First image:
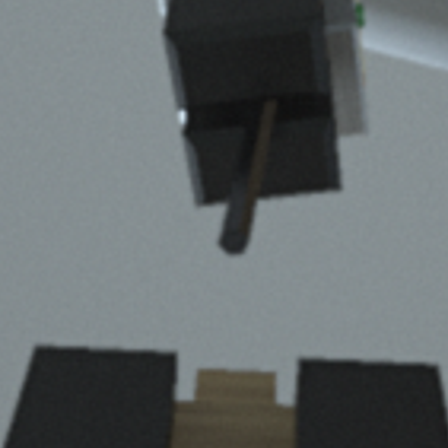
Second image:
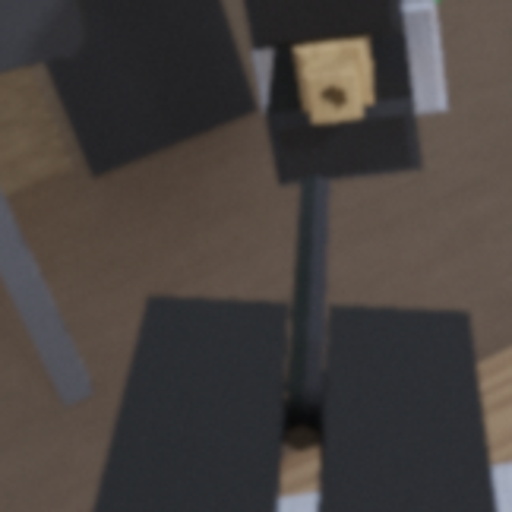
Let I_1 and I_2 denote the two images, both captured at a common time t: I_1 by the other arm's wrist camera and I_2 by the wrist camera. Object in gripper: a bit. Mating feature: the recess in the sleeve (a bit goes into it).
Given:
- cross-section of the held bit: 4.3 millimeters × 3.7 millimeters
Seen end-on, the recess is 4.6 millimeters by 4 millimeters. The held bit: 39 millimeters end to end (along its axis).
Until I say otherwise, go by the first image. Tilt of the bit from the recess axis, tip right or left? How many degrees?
Left, 5 degrees

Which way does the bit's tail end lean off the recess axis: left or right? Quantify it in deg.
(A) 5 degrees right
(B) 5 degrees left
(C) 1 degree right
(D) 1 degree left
A

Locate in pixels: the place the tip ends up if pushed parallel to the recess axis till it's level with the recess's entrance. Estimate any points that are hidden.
[223, 380]

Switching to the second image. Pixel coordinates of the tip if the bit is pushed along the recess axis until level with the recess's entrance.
[318, 91]

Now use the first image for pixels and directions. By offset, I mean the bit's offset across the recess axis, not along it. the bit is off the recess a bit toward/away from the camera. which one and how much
toward, 2 mm

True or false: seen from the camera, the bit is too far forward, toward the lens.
True

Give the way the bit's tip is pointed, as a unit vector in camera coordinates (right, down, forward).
[-0.07, 0.42, -0.90]

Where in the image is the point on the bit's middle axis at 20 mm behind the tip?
[250, 162]

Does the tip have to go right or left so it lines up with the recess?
Right

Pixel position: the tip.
[233, 244]

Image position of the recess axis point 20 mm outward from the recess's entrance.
[241, 282]

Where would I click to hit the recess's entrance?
[235, 396]

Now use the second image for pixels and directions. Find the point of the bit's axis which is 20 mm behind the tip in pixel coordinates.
[308, 299]

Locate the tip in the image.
[314, 186]

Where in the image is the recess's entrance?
[333, 98]

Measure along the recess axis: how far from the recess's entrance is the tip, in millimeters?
25 mm

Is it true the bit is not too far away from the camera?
Yes

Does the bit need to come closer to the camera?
No.
